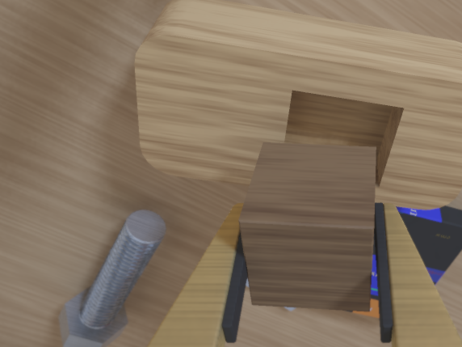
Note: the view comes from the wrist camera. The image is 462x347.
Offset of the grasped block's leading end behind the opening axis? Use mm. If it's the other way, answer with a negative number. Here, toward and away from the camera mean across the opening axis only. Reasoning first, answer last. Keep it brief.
Leading end at (320, 186), opening at (338, 142)
Gap along the axis ≈ 14.6 mm
Pushed straight in, it lands at (322, 153)
Its miss has a component of 11.4 px away from the viewer
Scale that way ≈ 2.5 px/mm
Offset = 11.4 / 2.5 = 4.6 mm
Answer: +4.6
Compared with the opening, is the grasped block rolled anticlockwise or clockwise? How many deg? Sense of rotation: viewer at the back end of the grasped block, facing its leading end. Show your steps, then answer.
Across its leading end, its midline runs from (269, 184) to (372, 188)
Matched to the opening, that would run from (269, 176) to (371, 195)
So it's rolled about 11° anticlockwise
Answer: anticlockwise, 11°
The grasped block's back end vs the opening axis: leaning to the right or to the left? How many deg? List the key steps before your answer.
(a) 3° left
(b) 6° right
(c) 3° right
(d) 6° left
Leading end at (320, 186)
30 mm back along its center line: (308, 269)
If it were straight, that would be at (315, 273)
The difference has a component of 7.4 px to the left
At about 4.14 px/mm, that's 7.4 / 4.14 = 1.8 mm
Its back end leans asin(1.8 / 30) = 3° that way, so its leading end points to the right
Answer: a
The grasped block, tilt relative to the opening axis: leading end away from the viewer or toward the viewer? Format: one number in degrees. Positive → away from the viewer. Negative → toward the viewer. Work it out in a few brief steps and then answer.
If it were straight, the grasped block would be seen about 44° from end-on
It's seen about 42° from end-on
Its back end leans 44 - 42 = 2° toward the viewer, so its leading end points away from the viewer
Answer: +2
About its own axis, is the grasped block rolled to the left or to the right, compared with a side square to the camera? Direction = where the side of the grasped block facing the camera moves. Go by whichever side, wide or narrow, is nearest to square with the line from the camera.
left
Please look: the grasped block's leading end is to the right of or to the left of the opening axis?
left
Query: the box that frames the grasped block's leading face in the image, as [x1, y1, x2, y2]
[264, 142, 374, 226]
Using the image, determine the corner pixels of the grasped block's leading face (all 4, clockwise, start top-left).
(264, 142), (374, 147), (371, 226), (273, 221)
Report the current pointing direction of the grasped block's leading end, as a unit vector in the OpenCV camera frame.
[0.07, -0.58, 0.81]
